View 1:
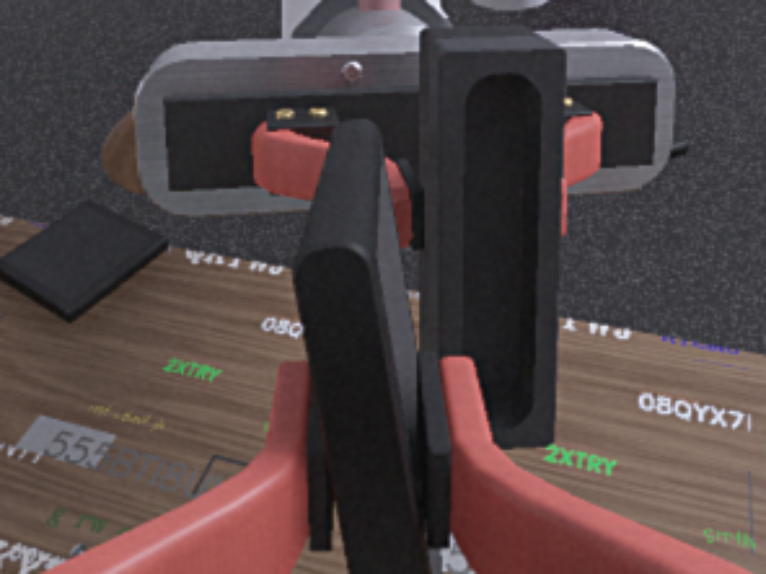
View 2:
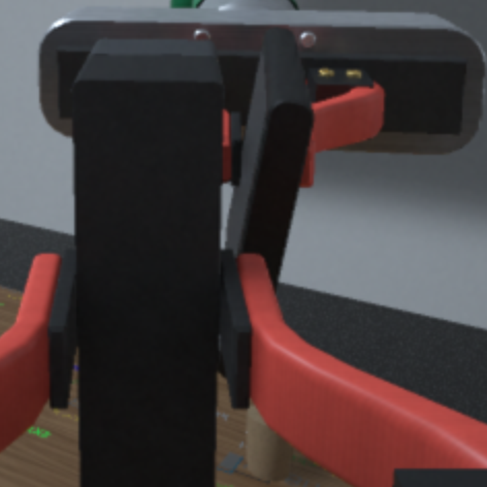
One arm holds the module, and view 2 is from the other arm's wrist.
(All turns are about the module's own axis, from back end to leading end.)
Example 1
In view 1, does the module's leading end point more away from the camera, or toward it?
away
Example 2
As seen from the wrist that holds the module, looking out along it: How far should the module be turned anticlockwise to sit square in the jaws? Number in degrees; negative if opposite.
-9
